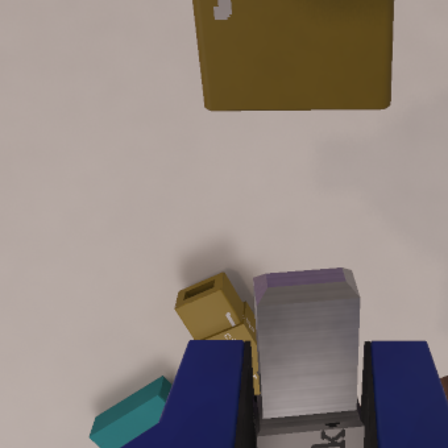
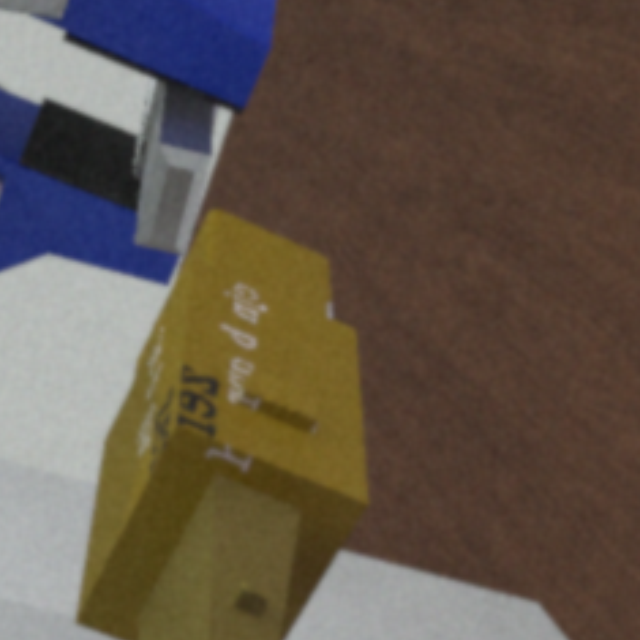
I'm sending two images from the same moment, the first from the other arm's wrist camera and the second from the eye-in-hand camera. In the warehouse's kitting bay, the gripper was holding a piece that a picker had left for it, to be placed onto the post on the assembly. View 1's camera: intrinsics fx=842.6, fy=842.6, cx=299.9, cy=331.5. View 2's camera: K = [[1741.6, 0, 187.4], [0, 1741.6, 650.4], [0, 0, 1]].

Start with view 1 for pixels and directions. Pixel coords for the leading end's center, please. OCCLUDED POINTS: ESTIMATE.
(300, 85)

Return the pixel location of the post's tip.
(305, 277)

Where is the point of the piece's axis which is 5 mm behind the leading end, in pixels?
(298, 41)

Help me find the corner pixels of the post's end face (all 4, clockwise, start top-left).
(265, 273), (342, 267), (346, 281), (267, 287)

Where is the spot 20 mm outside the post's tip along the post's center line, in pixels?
(303, 120)

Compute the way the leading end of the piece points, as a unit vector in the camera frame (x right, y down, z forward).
[0.04, 0.77, 0.63]

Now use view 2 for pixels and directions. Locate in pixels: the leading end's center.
(230, 313)

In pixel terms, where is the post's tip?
(172, 206)

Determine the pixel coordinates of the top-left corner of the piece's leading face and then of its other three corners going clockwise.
(211, 204), (332, 258), (248, 414), (133, 366)

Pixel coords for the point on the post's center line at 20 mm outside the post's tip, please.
(164, 288)

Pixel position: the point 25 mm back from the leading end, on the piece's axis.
(224, 434)

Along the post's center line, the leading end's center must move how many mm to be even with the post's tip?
21 mm

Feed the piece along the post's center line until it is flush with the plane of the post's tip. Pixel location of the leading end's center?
(232, 226)

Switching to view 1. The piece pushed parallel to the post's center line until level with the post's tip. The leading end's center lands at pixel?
(302, 245)

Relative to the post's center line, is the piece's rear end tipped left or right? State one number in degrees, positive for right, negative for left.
-1

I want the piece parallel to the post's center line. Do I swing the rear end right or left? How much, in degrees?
1 deg right

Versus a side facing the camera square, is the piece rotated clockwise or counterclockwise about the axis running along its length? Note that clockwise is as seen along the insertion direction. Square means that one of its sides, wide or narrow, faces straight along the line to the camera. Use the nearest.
clockwise

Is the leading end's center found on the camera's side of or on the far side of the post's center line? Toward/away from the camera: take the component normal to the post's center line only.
far side

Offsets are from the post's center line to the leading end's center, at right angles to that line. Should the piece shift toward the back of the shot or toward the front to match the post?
Toward the front

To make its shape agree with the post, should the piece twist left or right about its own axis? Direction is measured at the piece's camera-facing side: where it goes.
right

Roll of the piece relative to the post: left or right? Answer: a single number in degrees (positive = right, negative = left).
-10

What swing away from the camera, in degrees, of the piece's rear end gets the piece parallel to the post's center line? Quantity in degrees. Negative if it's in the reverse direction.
1

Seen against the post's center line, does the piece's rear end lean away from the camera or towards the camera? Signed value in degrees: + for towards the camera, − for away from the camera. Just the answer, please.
1

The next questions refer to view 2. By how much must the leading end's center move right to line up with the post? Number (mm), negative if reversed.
-7
